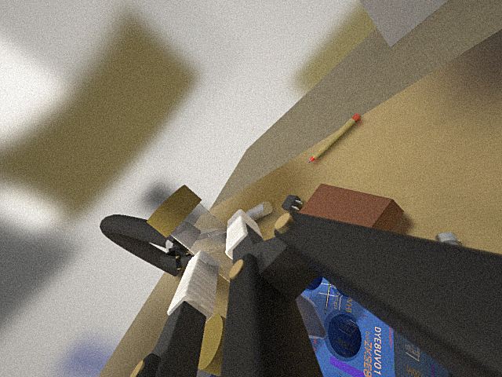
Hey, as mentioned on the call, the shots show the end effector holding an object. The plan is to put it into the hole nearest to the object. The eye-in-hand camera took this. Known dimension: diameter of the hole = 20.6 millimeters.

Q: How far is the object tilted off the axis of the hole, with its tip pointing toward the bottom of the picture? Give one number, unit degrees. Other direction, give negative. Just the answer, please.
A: 8

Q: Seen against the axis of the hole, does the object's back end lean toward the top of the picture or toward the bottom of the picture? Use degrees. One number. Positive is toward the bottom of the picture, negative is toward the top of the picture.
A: -8

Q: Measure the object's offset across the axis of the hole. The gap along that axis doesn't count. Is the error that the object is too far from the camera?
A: Yes

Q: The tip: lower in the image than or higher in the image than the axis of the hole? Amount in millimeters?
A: Lower, 5.1 mm

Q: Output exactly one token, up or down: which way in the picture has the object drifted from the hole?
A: down

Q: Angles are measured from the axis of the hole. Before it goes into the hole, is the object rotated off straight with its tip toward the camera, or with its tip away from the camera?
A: It's rotated with its tip toward the camera.

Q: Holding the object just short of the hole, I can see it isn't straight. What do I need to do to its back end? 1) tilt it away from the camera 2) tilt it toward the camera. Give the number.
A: 2
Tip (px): (323, 333)
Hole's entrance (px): (341, 333)
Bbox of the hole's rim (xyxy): [325, 312, 359, 356]
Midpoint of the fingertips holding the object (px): (223, 243)
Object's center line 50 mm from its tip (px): (260, 281)
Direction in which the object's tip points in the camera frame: [0.71, 0.68, 0.17]
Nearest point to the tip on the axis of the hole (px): (329, 326)
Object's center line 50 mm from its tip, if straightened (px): (257, 296)
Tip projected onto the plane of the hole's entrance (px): (334, 340)
